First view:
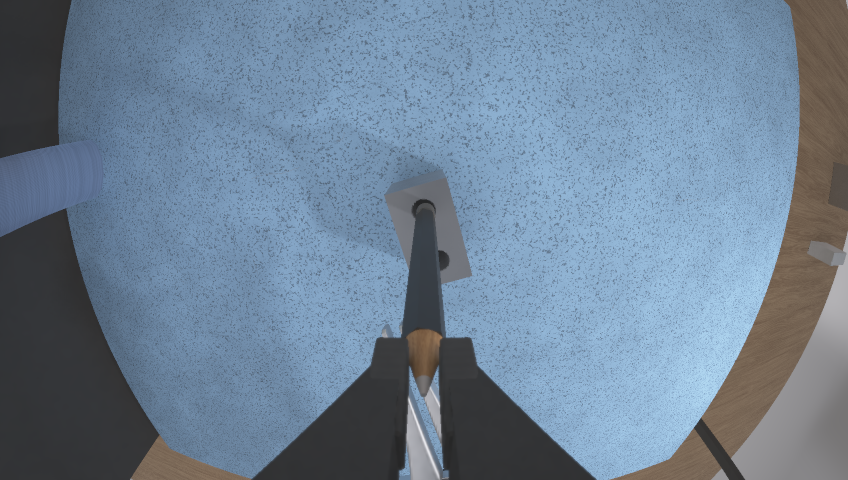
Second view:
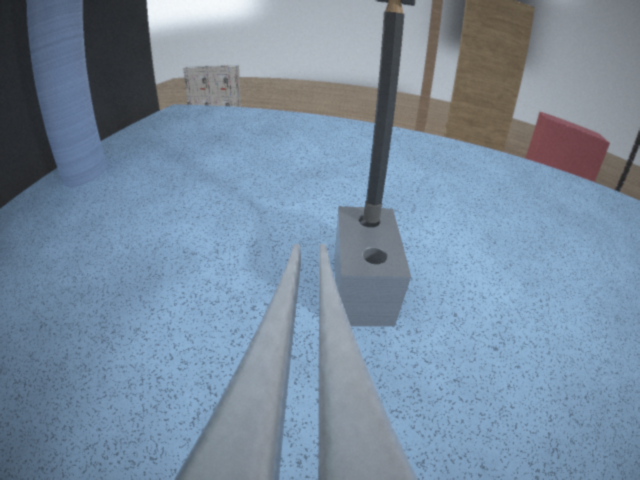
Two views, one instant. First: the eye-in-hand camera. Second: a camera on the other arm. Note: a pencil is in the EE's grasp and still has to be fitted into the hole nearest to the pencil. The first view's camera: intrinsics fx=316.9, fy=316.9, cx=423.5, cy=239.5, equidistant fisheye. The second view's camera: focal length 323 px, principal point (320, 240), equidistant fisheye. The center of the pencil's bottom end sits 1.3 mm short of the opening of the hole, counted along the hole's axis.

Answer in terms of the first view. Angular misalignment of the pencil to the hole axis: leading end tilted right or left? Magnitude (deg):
0 deg

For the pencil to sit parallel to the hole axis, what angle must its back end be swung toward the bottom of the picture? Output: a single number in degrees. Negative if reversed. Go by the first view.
0

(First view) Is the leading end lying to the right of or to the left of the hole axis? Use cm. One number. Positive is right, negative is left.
0.11
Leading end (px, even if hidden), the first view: (425, 211)
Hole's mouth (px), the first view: (423, 210)
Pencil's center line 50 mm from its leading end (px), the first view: (425, 240)
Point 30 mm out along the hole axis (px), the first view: (423, 225)
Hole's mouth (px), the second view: (369, 220)
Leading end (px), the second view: (371, 219)
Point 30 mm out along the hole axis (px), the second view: (375, 177)
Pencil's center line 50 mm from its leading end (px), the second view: (381, 142)
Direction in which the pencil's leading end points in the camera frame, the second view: [-0.02, 0.77, 0.63]
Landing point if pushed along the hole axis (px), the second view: (371, 221)
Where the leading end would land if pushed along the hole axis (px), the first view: (425, 210)

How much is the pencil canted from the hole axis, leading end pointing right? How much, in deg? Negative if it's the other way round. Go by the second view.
0
